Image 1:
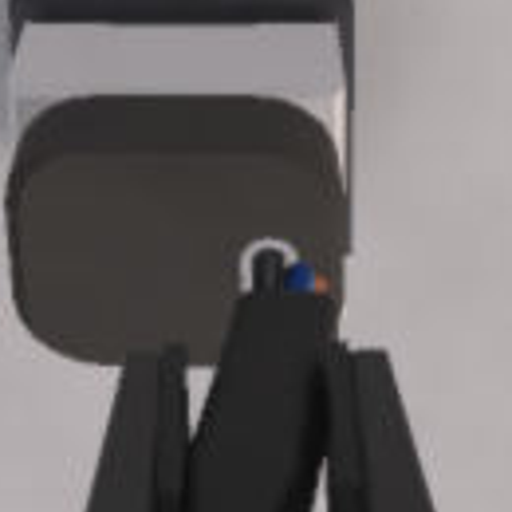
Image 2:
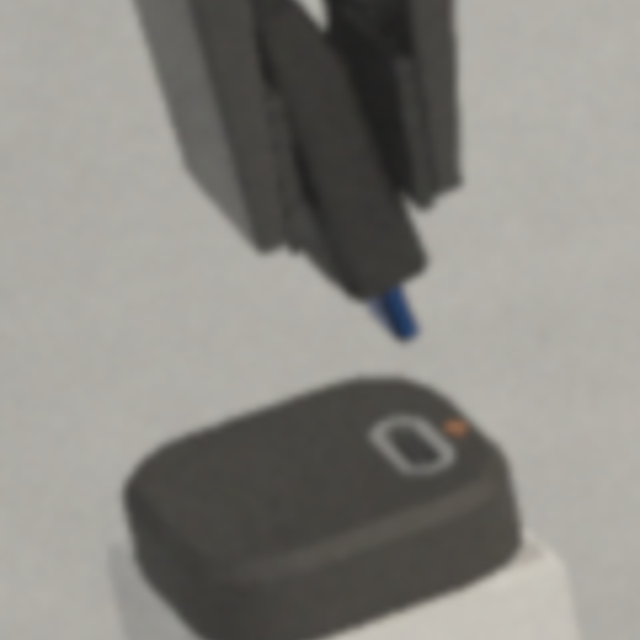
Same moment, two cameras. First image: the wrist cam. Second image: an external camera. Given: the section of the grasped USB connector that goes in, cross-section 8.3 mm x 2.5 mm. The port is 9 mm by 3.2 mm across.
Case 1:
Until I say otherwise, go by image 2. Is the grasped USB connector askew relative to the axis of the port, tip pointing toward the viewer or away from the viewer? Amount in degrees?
3 degrees away

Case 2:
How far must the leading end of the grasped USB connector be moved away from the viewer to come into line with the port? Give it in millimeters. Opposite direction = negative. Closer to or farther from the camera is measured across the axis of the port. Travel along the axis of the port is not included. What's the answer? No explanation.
-6

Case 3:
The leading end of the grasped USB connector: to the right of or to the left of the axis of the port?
right

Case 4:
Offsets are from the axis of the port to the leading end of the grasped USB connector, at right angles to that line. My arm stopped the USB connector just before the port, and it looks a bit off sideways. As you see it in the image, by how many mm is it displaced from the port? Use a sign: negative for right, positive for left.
-1 mm

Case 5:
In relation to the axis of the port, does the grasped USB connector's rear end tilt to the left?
yes
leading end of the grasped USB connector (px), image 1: [300, 297]
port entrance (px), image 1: [269, 284]
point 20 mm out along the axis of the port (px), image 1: [274, 412]
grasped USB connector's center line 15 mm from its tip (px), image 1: [274, 399]
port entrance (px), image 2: [412, 445]
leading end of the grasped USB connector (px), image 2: [395, 323]
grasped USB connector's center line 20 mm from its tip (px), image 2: [321, 147]
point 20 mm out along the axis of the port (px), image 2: [372, 257]
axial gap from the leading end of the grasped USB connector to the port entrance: 10 mm
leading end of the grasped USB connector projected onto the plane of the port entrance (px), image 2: [414, 413]
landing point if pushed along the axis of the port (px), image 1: [296, 240]
